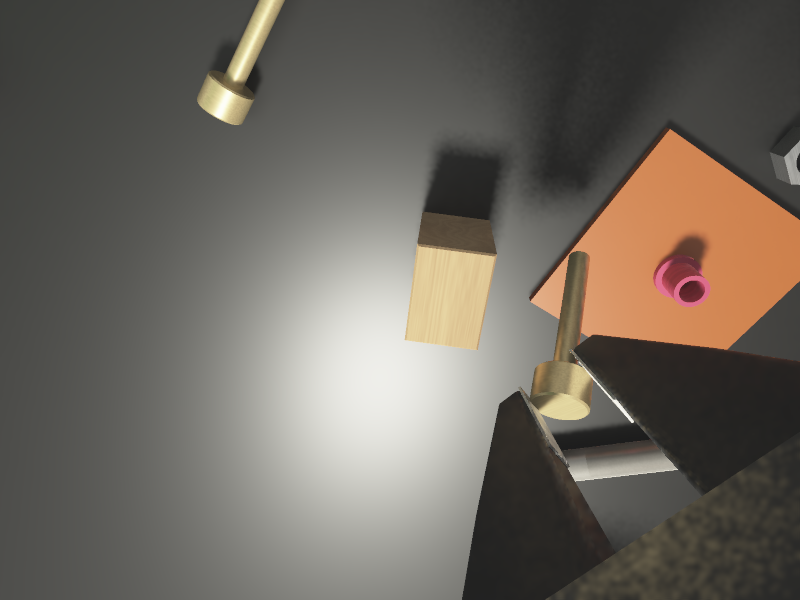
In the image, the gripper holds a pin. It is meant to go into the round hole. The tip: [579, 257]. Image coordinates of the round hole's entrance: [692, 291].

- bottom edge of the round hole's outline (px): [689, 302]
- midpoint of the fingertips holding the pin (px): [551, 377]
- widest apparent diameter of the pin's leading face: 22 px
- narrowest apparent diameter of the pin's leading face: 13 px
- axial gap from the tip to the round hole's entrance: 7 mm
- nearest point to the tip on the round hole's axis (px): [700, 300]
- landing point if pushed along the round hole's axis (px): [574, 250]
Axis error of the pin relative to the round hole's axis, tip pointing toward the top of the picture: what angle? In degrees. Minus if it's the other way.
30
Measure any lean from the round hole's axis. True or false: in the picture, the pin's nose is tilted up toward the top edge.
True
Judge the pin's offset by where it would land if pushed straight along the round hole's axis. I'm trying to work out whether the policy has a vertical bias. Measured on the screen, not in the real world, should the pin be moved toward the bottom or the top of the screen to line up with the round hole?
Bottom
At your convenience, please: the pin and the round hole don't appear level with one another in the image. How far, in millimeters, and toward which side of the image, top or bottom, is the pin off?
Toward the top, 13 mm
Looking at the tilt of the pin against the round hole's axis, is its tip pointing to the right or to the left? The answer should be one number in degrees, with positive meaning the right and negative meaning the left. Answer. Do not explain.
12
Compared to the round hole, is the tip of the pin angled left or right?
Right.
